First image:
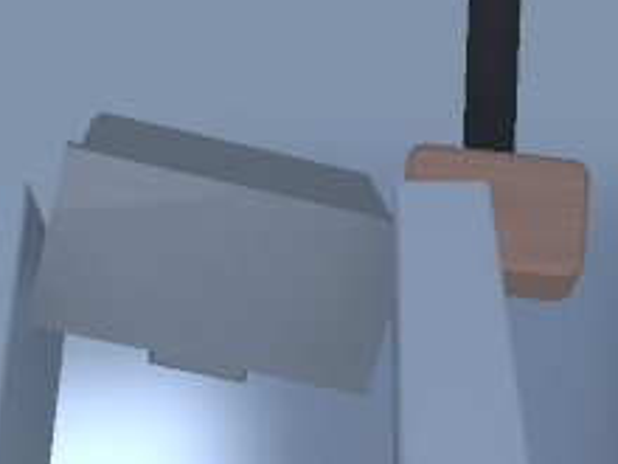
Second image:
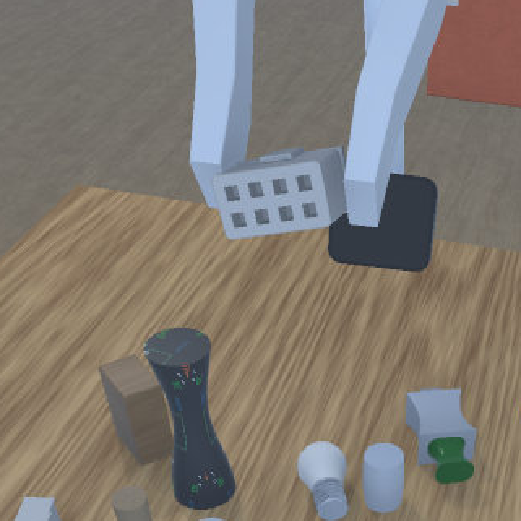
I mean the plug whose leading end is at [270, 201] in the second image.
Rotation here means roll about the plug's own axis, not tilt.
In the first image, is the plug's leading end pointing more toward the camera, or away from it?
Away

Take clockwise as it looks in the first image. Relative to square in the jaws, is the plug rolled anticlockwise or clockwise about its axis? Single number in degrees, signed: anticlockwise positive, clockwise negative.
-15

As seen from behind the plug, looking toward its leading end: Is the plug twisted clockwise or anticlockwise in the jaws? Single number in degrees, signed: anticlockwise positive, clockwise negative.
-15

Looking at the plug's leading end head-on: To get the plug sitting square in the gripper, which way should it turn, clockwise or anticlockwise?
Clockwise
